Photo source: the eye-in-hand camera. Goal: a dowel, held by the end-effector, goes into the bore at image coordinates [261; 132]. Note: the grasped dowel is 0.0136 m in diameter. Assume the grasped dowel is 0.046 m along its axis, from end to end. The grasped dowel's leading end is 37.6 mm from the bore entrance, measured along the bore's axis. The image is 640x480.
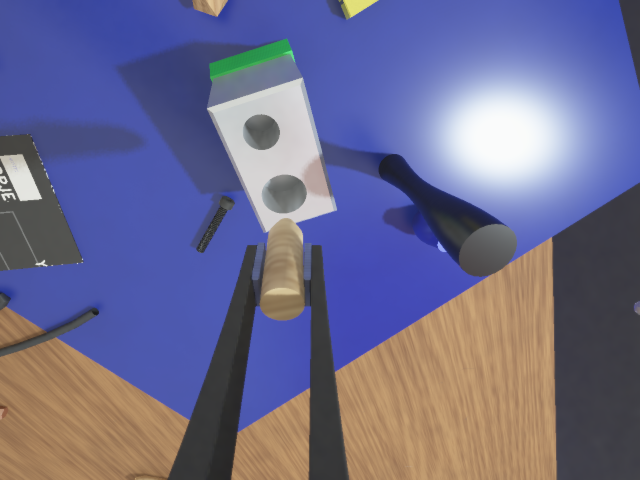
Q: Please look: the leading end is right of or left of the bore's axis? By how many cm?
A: right, 0.4 cm

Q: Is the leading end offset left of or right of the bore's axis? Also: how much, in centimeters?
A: right, 0.4 cm

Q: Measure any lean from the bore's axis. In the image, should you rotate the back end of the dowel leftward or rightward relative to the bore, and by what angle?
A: Rightward, 6.7°

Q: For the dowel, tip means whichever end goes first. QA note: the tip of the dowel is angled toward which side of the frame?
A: Right

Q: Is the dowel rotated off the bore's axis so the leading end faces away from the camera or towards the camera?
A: away

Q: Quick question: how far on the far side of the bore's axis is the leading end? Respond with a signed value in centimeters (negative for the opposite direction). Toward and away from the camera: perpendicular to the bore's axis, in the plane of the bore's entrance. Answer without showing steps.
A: 2.5

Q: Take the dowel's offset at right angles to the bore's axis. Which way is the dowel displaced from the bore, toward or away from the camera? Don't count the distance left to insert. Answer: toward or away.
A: away
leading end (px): (286, 226)
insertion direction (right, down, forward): [-0.17, -0.62, 0.77]
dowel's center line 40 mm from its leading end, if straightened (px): (298, 298)
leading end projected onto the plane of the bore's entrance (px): (278, 181)
